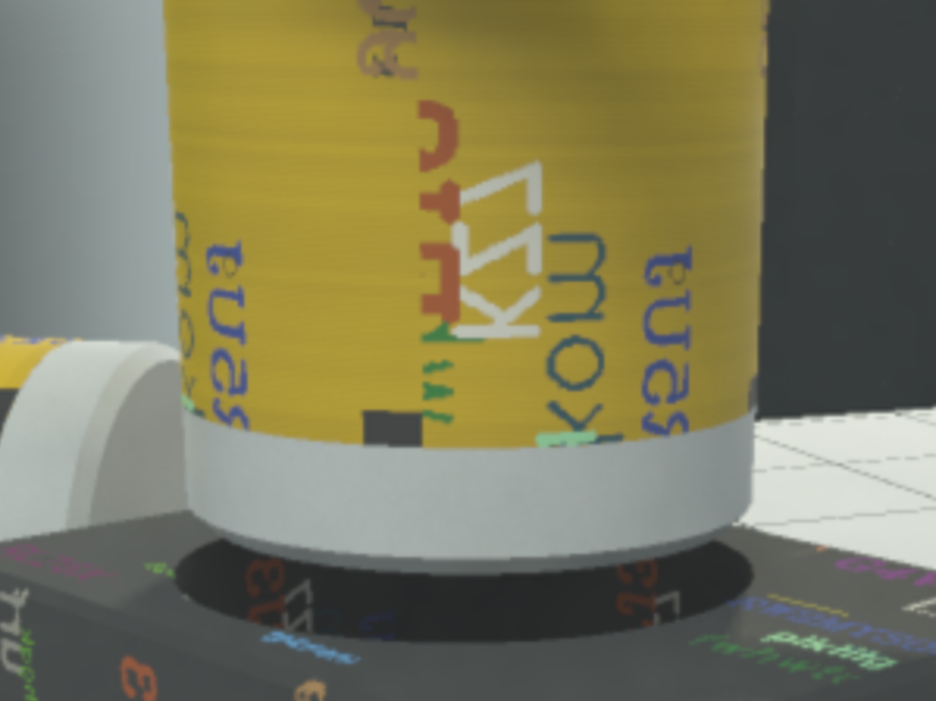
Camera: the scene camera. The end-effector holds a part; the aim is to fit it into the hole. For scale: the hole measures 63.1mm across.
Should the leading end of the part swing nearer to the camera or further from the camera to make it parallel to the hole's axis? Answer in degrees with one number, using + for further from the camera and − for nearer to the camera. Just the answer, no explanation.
0.0
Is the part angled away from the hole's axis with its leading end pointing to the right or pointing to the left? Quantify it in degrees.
0.0°
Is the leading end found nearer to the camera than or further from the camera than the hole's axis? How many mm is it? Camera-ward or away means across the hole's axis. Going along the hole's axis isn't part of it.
Nearer, 0.3 mm
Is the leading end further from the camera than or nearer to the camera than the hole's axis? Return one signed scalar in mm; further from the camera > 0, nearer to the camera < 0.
-0.3
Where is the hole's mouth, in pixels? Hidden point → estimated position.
(466, 566)
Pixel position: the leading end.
(472, 512)
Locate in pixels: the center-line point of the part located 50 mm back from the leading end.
(468, 28)
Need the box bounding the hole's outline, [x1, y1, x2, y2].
[173, 506, 753, 643]
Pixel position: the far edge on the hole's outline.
(466, 506)
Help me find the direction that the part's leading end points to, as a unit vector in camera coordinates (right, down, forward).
[-0.02, 0.95, 0.31]
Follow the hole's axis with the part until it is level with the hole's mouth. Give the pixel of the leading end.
(473, 567)
